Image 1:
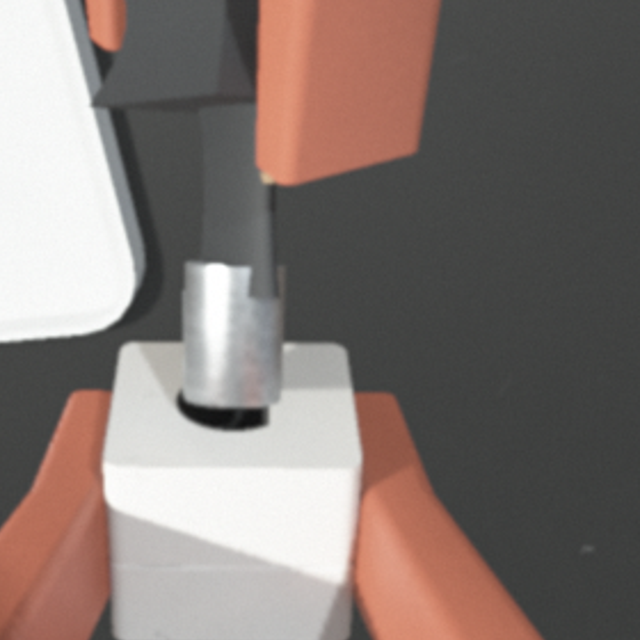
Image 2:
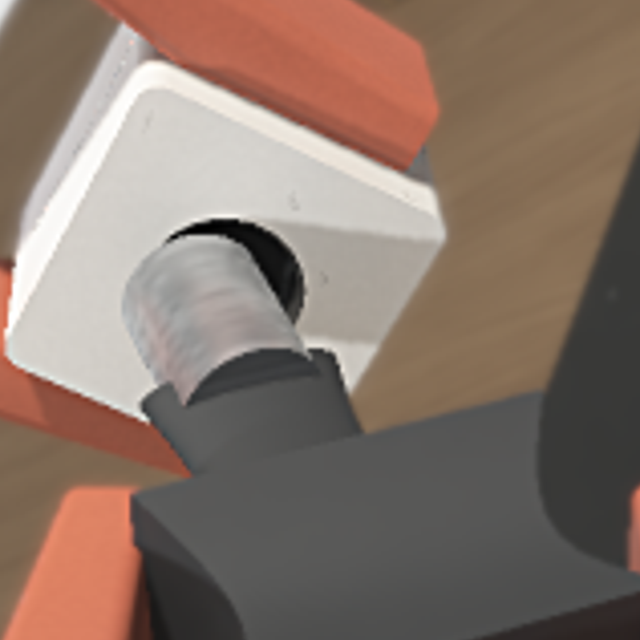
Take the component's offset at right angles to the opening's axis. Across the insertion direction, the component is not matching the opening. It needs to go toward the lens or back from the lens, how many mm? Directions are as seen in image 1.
Back from the lens, 3 mm.
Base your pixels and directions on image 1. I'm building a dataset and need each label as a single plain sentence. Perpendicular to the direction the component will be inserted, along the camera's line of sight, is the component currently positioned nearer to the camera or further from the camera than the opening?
It is positioned nearer to the camera.
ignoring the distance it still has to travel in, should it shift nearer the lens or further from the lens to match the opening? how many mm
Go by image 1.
further from the lens, 3 mm
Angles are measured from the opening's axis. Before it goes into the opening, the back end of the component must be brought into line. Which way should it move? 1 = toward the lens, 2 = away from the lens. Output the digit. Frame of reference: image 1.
1
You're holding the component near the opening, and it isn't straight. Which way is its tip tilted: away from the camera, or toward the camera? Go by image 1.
toward
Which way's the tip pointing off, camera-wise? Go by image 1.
Toward the camera.
